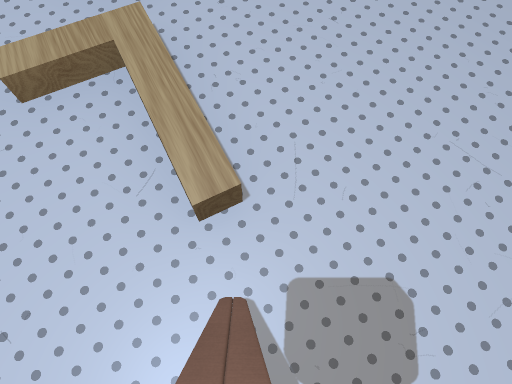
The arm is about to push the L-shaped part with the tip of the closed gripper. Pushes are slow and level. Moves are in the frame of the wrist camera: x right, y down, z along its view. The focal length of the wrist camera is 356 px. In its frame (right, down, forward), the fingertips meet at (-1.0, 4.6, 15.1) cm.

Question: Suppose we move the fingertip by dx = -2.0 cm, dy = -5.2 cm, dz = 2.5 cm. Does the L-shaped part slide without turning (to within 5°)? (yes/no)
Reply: yes

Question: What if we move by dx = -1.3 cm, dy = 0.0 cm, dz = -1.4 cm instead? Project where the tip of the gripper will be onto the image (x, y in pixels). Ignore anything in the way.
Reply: (196, 311)

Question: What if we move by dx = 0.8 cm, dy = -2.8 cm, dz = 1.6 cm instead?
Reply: (252, 229)

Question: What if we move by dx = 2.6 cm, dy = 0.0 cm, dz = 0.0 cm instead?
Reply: (294, 300)

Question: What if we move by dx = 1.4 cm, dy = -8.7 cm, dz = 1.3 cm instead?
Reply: (265, 102)

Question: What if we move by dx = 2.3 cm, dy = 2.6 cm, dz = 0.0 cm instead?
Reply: (287, 362)
